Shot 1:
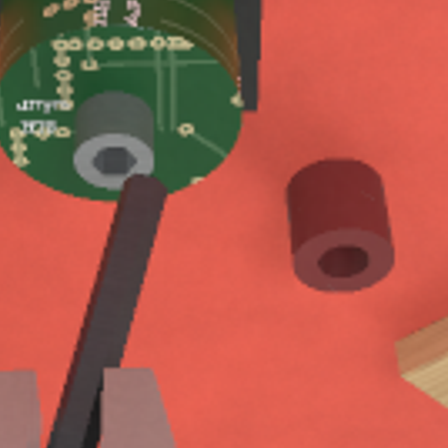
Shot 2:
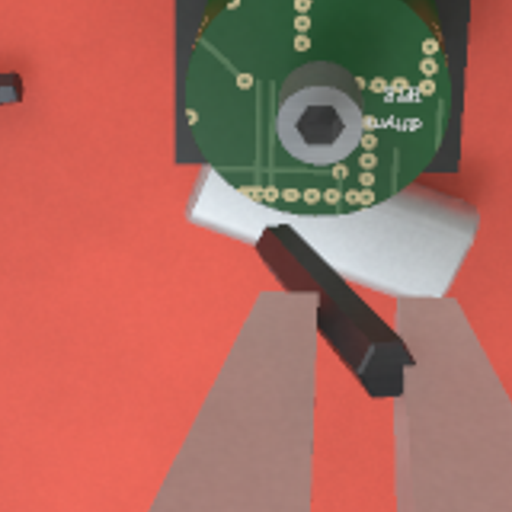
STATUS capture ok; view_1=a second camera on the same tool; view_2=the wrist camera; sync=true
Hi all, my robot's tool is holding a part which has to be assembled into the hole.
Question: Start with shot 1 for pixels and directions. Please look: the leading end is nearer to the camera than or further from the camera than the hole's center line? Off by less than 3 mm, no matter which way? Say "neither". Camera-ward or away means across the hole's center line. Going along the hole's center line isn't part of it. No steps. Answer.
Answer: nearer

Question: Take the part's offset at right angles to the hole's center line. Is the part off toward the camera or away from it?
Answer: toward

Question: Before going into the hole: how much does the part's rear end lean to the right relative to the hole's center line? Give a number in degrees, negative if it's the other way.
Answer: -15

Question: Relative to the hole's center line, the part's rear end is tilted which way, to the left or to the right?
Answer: left

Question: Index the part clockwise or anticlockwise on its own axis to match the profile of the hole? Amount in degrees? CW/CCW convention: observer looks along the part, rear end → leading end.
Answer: 0°

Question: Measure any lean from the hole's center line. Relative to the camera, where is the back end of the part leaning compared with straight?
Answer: Away from the camera

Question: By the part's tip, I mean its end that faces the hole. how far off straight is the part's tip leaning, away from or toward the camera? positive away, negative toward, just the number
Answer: -17°

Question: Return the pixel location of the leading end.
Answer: (146, 182)

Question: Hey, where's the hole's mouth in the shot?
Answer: (114, 161)

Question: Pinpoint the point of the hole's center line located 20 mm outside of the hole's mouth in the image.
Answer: (112, 290)

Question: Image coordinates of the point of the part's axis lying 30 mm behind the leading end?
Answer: (75, 435)

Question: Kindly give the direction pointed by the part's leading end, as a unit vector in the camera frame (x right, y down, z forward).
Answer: [0.24, -0.86, 0.45]

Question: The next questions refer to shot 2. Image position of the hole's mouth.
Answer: (320, 125)

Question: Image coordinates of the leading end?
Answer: (277, 244)

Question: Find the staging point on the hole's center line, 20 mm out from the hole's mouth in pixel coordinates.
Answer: (316, 211)

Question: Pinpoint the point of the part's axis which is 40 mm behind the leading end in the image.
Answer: (388, 370)

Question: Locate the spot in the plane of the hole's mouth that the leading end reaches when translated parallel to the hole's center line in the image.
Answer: (281, 193)

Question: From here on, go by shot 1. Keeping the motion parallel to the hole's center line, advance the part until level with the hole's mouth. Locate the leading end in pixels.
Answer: (146, 110)

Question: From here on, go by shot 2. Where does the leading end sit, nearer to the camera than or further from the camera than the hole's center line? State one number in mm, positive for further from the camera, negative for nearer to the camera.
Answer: +9.0

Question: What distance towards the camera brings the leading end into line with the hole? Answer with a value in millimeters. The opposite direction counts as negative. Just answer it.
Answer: +9.0
